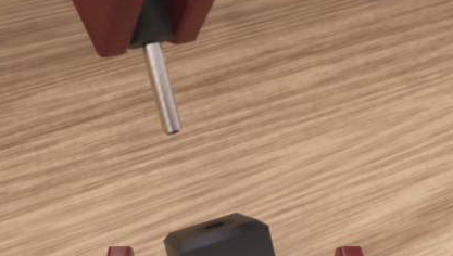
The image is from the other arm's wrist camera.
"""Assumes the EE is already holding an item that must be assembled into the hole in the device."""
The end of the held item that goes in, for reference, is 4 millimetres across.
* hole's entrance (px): (214, 225)
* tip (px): (173, 133)
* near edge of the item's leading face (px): (173, 134)
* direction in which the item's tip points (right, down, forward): [0.24, 0.94, 0.24]
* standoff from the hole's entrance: 21.1 mm
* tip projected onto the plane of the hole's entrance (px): (199, 232)
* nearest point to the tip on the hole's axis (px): (190, 129)
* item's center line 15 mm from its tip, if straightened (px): (154, 58)
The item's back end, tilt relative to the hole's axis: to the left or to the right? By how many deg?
0°
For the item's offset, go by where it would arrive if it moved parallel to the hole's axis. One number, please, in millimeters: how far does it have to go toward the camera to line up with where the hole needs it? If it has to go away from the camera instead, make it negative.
-2.2 mm
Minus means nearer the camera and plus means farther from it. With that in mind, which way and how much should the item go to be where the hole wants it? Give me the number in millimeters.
+2.2 mm
